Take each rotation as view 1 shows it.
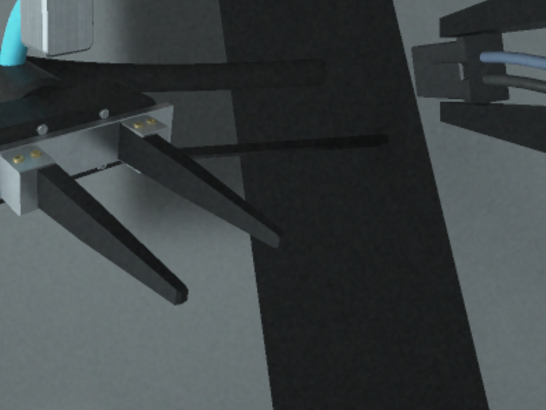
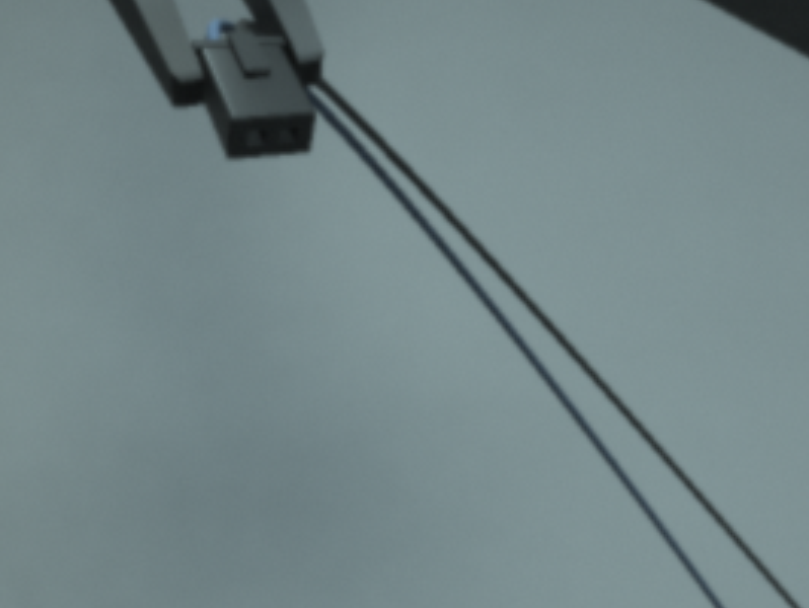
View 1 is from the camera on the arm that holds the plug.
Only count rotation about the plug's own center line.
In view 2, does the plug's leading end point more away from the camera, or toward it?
Toward
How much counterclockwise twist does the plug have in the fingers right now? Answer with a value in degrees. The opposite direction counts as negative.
7
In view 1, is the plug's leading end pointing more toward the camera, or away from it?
Away
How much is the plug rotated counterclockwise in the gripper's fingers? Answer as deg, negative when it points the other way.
7
